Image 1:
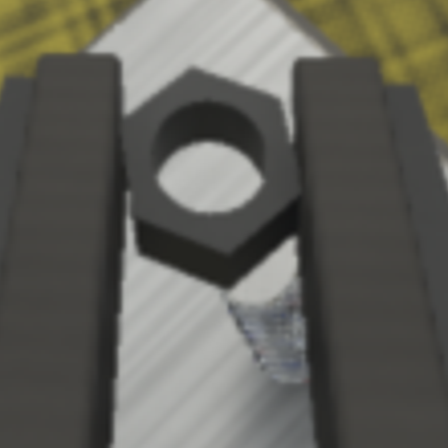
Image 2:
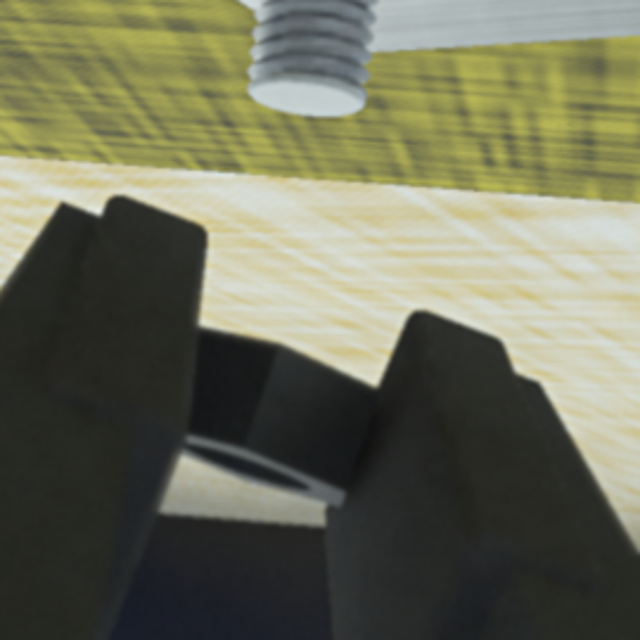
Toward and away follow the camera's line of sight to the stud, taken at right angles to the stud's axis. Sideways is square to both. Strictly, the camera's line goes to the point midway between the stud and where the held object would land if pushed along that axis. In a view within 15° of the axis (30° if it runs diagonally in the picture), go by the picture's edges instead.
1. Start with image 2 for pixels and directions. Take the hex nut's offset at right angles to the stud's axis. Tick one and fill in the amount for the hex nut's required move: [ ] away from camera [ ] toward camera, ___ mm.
Away from camera, 2.7 mm

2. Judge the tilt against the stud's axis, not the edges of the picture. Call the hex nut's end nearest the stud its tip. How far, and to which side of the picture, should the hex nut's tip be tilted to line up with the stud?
12° to the left

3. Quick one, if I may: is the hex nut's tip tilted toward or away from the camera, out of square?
Away

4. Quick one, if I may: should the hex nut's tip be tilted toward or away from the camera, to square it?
Toward

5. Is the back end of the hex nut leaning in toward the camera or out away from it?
toward
